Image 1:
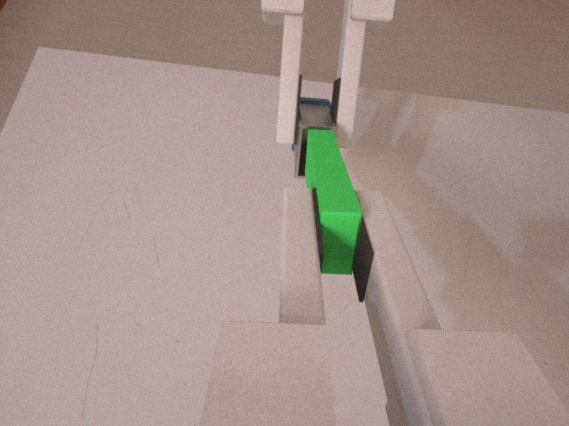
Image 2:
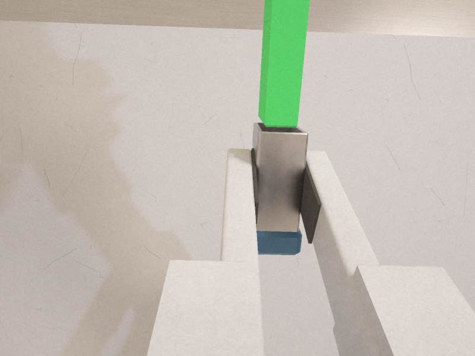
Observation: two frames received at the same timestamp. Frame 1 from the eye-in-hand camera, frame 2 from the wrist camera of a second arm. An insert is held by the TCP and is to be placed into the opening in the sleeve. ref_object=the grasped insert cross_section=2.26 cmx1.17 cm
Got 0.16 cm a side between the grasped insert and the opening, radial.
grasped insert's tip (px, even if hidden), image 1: (318,151)
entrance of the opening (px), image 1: (314,153)
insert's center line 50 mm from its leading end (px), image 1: (327,196)
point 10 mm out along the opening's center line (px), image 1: (315,161)
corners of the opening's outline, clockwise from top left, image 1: (302,128), (332,130), (326,177), (297,175)
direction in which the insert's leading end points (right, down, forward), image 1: [0.01, -0.49, 0.87]
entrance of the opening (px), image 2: (278,127)
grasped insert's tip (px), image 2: (275,122)
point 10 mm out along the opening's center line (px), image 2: (280,101)
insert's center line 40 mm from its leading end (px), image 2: (284,6)
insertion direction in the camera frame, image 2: [-0.03, 0.96, 0.29]
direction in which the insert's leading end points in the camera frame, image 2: [-0.03, 0.94, 0.33]
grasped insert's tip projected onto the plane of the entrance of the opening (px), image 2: (275,127)
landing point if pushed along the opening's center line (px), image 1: (317,150)

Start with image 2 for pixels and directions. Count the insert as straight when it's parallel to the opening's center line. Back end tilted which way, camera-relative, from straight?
Toward the camera.

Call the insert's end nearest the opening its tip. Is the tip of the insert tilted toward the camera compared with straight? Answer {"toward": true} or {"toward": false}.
{"toward": false}

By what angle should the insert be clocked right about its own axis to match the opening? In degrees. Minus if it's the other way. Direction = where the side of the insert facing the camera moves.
-2

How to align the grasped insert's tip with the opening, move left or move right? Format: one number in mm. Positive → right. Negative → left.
1.0

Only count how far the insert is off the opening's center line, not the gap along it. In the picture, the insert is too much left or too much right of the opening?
Too much left

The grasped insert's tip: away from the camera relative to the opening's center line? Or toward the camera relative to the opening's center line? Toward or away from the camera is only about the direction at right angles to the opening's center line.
toward

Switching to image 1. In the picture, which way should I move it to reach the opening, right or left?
left

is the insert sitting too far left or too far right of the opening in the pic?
too far right
